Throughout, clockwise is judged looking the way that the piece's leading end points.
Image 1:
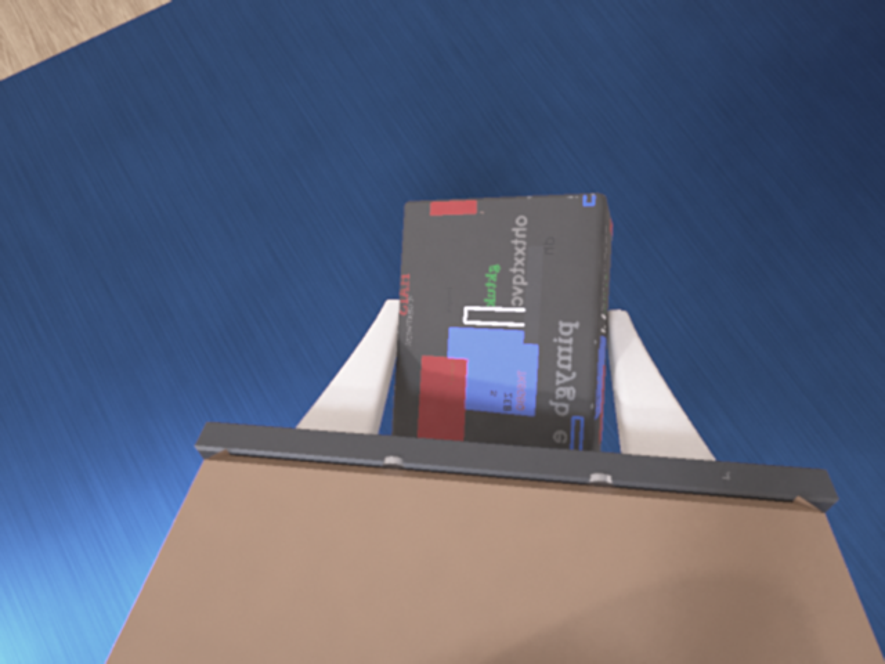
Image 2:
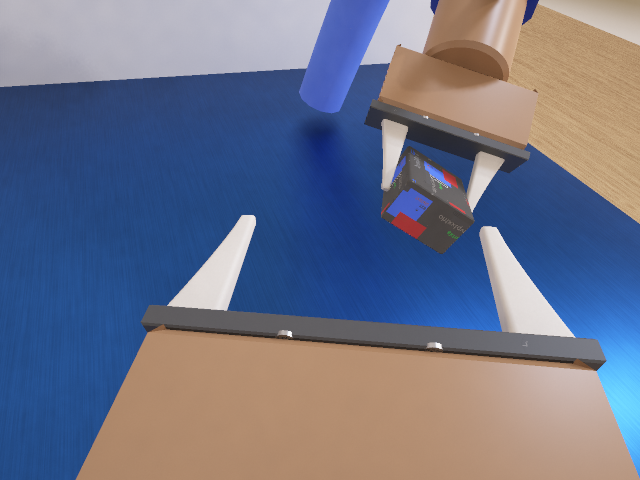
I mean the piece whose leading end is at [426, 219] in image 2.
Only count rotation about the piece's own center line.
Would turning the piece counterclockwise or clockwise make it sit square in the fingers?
Clockwise

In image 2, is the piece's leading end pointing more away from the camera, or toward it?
Toward

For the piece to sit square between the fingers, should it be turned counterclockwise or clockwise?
Clockwise
